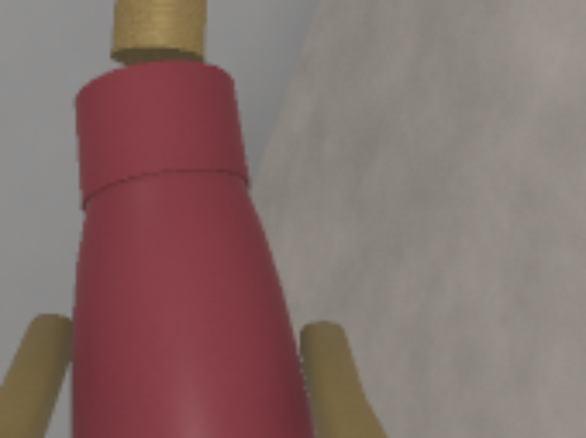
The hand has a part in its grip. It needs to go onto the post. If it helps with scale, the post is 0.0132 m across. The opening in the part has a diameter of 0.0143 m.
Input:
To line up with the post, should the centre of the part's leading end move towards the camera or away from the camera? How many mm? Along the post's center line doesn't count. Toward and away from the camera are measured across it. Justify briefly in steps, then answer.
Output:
Leading end at [155, 93], post at [157, 58]
Gap along the axis ≈ 4.6 mm
Pushed straight on, it lands at [157, 61]
Its miss has a component of 2.9 px away from the camera
Scale that way ≈ 1.71 px/mm
Offset = 2.9 / 1.71 = 1.7 mm
Answer: 1.7 mm towards
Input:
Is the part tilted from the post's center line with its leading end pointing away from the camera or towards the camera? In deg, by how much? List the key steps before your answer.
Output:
If it were straight, the part would be seen about 78° from end-on
It's seen about 67° from end-on
Its rear end leans 78 - 67 = 11° towards the camera, so its leading end points away from the camera
Answer: 11° away
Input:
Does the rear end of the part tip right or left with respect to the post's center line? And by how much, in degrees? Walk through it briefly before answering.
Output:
Leading end at [155, 93]
30 mm back along its center line: [180, 318]
If it were straight, that would be at [141, 324]
The difference has a component of 37.3 px right
At about 7.91 px/mm, that's 37.3 / 7.91 = 4.7 mm
Its rear end leans asin(4.7 / 30) = 9° that way, so its leading end points left
Answer: 9° right
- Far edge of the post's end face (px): [157, 69]
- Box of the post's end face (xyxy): [110, 46, 204, 69]
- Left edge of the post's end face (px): [110, 56]
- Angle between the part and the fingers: 58°
